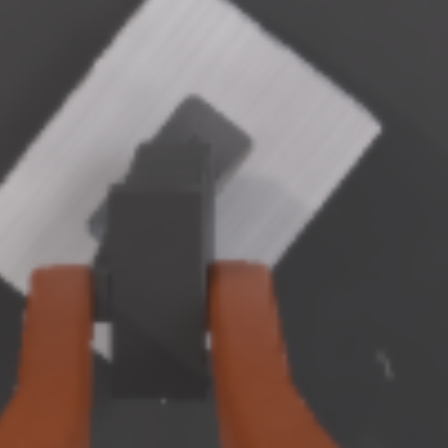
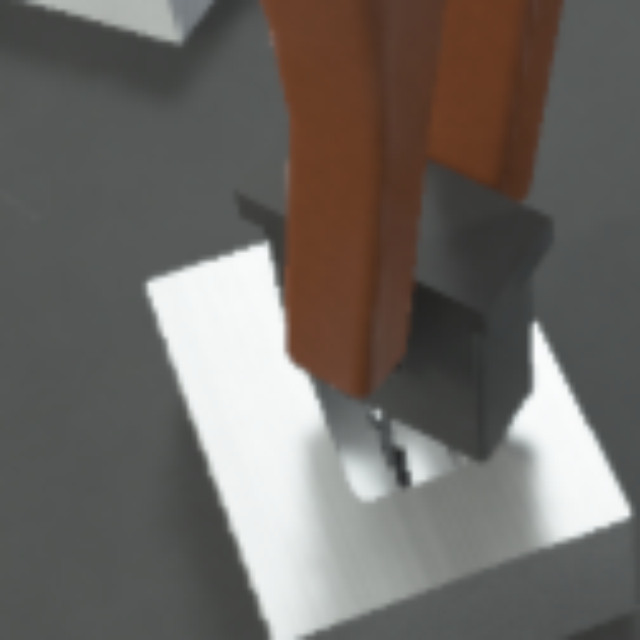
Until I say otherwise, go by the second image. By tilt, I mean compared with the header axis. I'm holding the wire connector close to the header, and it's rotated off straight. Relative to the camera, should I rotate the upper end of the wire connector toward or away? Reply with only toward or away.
away
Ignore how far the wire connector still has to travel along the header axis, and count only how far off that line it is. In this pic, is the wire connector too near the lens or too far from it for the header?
Too near
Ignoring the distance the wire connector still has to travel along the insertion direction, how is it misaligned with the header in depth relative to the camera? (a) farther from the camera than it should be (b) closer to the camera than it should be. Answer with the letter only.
b
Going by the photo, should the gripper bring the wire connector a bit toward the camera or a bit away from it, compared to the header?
A bit away from the camera, 1.2 mm.
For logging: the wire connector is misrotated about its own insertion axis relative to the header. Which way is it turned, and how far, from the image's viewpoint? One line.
counterclockwise 38.4 degrees
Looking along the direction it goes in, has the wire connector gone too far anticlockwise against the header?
Yes
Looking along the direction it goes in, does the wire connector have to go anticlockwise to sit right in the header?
No
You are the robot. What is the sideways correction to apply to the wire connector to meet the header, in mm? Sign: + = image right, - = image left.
-2.0 mm
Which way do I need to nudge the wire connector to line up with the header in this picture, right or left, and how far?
Left, 2.0 mm
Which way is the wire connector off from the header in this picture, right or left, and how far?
Right, 2.0 mm
